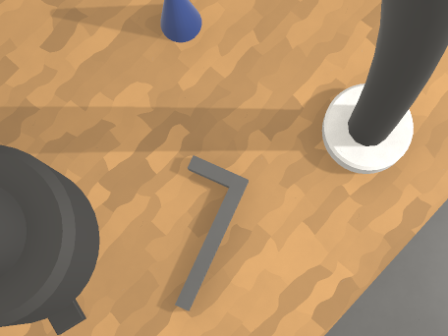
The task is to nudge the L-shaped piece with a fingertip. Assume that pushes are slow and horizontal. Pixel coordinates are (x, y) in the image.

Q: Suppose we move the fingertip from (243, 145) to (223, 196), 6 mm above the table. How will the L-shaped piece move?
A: It slides along with almost no turn.
